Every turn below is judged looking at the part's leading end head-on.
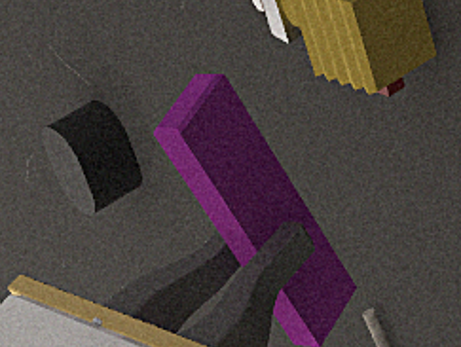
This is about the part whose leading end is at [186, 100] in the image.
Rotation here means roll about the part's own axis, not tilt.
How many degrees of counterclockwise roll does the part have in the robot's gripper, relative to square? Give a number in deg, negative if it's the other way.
+11

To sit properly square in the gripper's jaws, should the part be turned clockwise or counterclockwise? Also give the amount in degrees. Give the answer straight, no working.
11° clockwise
